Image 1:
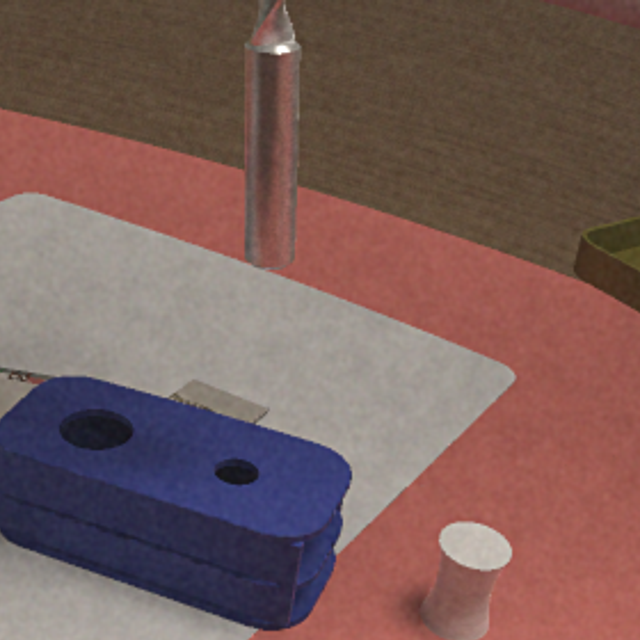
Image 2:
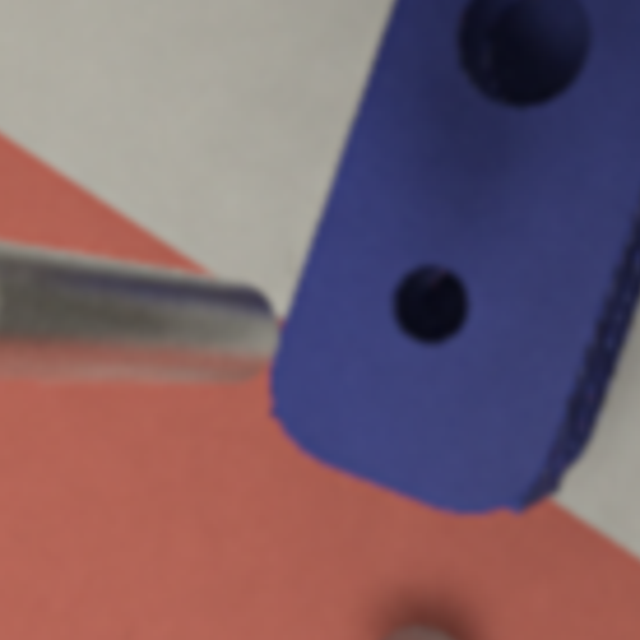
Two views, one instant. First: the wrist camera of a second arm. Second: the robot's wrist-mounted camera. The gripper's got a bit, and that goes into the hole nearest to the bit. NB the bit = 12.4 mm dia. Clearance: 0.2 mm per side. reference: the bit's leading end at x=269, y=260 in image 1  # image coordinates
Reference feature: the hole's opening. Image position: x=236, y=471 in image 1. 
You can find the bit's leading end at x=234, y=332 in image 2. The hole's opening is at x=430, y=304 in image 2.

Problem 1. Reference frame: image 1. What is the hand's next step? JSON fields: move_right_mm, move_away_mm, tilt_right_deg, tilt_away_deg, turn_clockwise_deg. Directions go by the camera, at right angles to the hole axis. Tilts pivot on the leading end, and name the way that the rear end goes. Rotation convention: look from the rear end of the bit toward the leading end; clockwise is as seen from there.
{"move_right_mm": -2.5, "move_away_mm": 3.0, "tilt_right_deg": 4, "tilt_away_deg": 2, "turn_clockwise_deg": 0}
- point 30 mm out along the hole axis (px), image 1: x=246, y=379
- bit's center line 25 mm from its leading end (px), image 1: x=271, y=167
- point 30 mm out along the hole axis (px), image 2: x=365, y=307
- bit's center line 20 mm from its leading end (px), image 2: x=147, y=324
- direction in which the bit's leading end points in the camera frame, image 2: [0.20, 0.07, 0.98]
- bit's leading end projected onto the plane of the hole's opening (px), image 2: x=411, y=320
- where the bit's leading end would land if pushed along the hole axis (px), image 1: x=244, y=479
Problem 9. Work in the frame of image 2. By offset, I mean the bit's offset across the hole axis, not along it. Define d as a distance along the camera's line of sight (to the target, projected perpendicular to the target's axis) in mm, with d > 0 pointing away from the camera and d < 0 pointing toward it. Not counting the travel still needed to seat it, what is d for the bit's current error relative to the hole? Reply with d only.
3.2
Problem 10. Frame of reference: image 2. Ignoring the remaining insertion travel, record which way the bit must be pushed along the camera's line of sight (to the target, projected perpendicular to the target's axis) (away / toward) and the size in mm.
Toward, 3.2 mm
